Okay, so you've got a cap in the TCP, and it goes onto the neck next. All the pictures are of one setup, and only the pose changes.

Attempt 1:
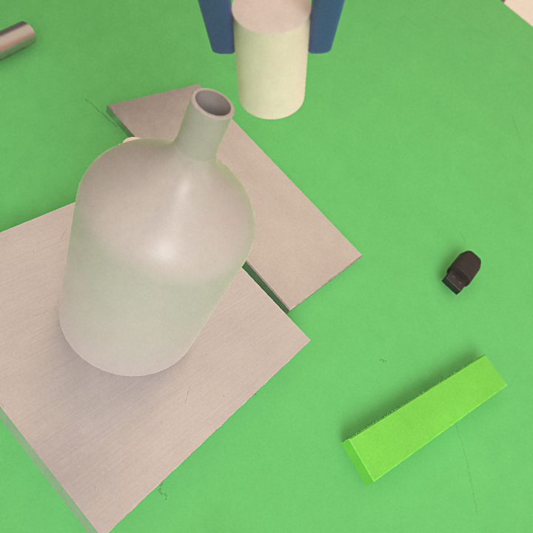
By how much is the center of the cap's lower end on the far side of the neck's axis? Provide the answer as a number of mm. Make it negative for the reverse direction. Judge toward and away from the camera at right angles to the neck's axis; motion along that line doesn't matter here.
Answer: -4
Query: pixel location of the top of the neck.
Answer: (213, 102)

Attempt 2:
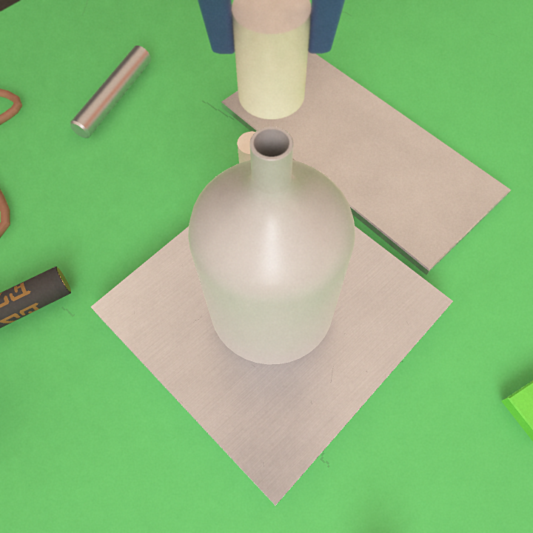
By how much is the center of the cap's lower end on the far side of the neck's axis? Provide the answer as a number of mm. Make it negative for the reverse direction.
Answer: 0
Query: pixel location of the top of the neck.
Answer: (271, 142)

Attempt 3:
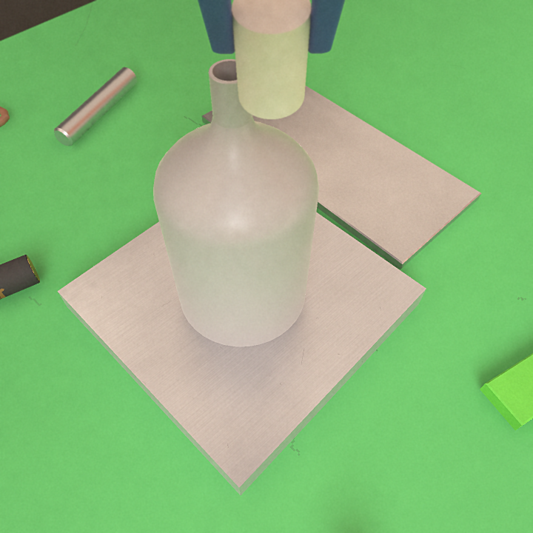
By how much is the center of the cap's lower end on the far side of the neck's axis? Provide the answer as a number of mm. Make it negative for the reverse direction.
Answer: -22
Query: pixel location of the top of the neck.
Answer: (229, 70)

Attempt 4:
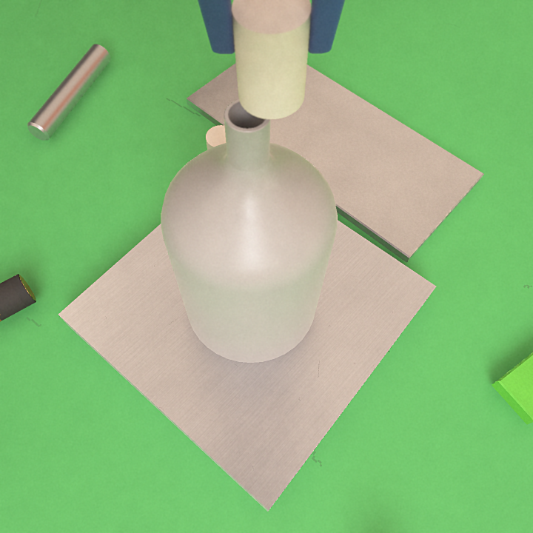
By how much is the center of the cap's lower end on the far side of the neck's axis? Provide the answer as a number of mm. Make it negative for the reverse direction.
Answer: -1
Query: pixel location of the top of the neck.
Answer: (247, 114)

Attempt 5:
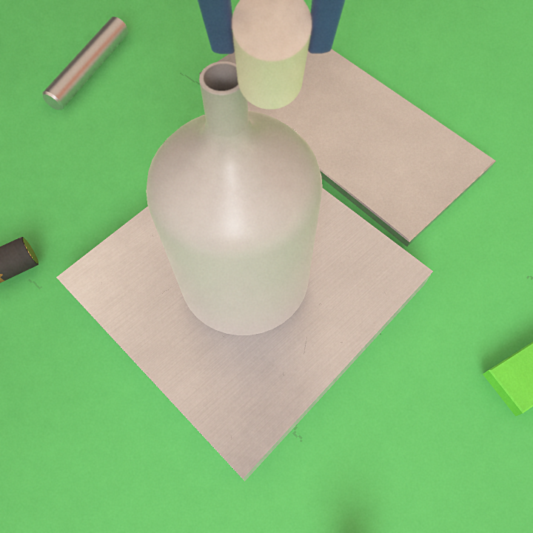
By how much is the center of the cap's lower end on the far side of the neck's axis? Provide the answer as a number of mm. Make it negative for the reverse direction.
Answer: -4
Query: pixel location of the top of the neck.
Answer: (222, 77)

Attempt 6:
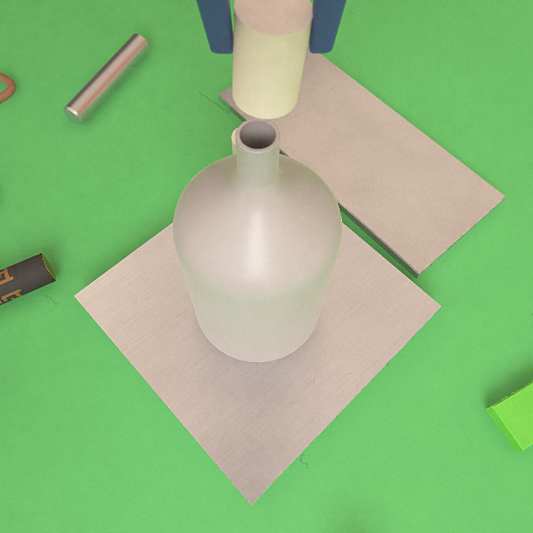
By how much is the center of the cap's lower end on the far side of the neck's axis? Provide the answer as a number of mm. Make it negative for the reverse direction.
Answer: +1
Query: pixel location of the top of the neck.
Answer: (257, 134)

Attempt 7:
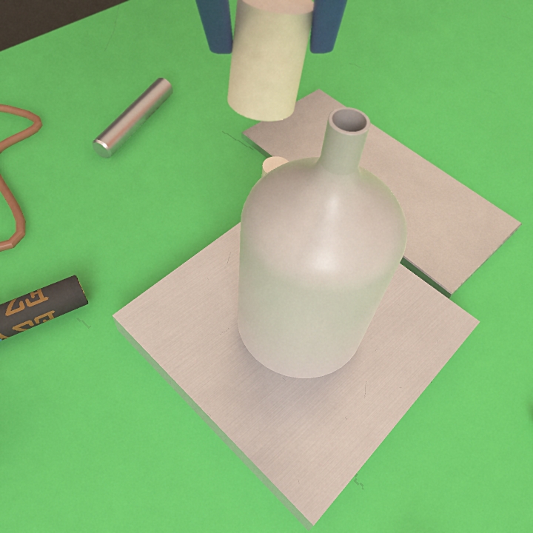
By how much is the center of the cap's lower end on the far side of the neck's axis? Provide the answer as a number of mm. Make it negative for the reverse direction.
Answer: -17
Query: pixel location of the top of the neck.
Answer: (349, 120)
